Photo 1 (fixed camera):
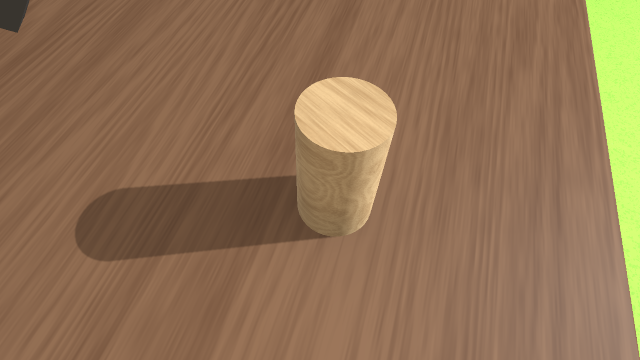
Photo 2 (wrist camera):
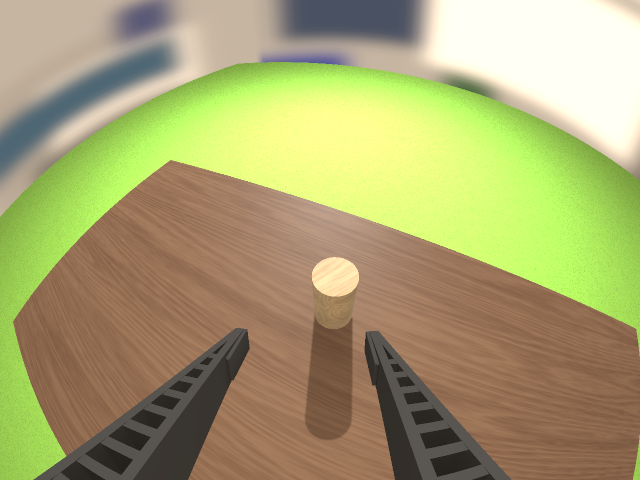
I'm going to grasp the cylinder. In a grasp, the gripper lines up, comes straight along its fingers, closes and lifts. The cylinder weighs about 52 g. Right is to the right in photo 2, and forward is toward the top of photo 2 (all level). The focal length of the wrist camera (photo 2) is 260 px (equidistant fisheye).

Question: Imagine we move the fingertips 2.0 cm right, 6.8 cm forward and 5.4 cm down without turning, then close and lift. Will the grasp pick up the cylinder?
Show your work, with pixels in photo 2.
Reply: Open fingertips: (301, 283) and (373, 283)
Their height above the table: 7.5 cm
Way in: clear.
Between the pads: nothing. They close 0.1 cm to the side of it.
Answer: No

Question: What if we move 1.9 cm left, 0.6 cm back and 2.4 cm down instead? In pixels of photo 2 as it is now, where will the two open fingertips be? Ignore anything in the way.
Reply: (226, 359) and (325, 365)

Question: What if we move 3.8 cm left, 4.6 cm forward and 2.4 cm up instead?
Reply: (189, 239) and (288, 239)

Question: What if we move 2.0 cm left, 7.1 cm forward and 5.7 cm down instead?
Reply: (254, 281) and (324, 282)

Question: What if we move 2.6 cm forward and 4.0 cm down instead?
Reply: (268, 323) and (354, 324)
